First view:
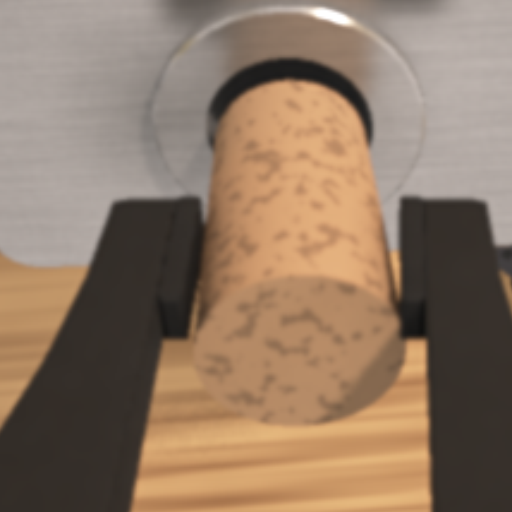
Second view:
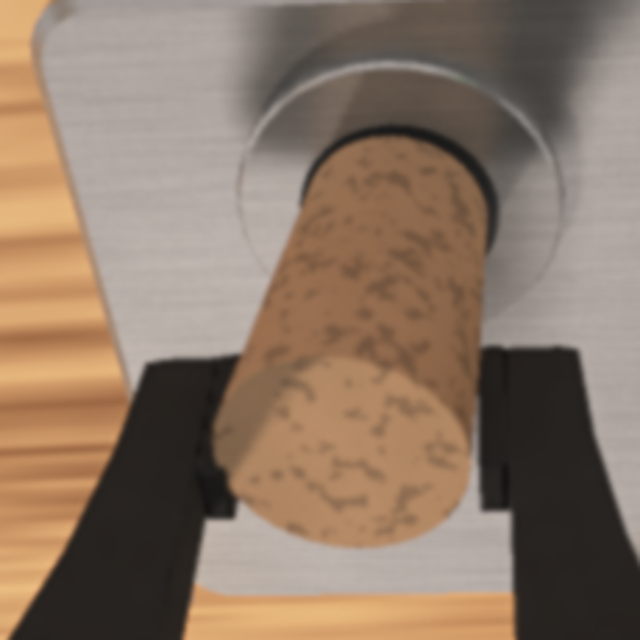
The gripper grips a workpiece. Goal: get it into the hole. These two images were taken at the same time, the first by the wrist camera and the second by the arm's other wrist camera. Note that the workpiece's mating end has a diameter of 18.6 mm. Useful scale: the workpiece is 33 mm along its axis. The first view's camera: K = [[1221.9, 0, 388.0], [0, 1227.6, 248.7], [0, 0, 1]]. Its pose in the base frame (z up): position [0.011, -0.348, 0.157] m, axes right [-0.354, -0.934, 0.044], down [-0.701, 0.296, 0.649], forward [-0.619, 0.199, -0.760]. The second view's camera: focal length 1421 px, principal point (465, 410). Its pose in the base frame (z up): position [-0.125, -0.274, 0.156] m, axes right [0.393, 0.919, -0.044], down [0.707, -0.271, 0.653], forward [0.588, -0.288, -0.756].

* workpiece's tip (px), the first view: (290, 144)
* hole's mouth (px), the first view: (289, 129)
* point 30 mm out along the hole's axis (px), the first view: (284, 312)
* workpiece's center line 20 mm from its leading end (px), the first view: (296, 260)
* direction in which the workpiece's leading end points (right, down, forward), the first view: [-0.09, -0.65, 0.76]
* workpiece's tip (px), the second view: (396, 216)
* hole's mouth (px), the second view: (399, 213)
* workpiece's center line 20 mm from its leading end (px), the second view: (366, 349)
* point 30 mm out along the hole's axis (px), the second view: (369, 422)
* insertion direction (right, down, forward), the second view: [0.04, -0.65, 0.76]
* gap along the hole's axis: 1.8 mm
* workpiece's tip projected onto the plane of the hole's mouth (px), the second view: (398, 206)
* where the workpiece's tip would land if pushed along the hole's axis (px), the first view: (291, 135)
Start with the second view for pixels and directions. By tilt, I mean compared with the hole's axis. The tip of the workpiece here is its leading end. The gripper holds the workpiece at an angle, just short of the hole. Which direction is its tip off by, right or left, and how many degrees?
Right, 2 degrees
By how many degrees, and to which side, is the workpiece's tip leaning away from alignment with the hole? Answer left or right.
2 degrees, right
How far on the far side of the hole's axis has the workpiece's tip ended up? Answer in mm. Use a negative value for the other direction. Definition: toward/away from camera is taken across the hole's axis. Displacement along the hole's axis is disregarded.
-0.8
